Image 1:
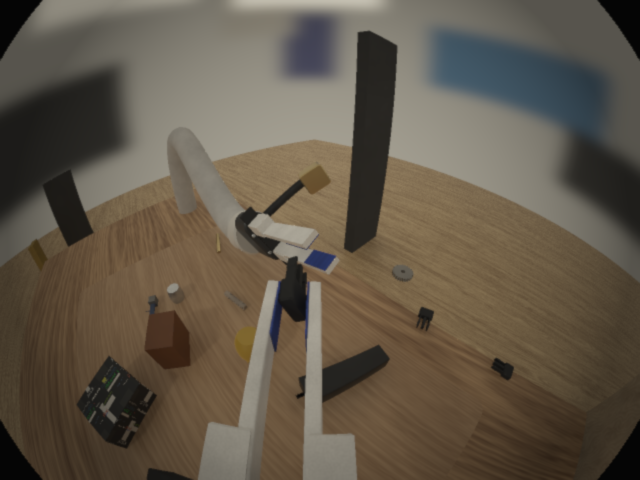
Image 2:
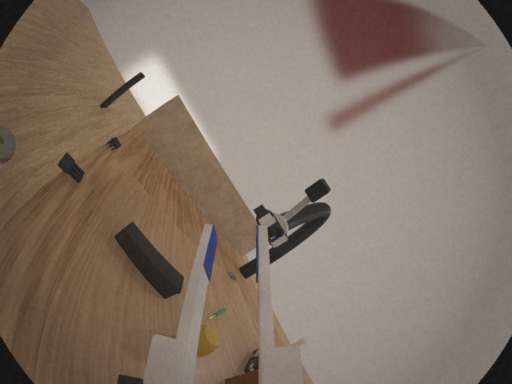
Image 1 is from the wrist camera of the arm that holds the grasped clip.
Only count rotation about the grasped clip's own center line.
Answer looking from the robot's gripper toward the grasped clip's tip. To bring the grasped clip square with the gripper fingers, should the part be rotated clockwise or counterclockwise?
clockwise
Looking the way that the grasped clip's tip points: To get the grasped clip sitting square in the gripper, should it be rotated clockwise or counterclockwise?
clockwise
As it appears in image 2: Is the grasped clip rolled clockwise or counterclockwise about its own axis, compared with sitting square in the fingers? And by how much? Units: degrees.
clockwise, 22 degrees
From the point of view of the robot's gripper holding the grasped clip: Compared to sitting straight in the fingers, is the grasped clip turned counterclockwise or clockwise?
counterclockwise
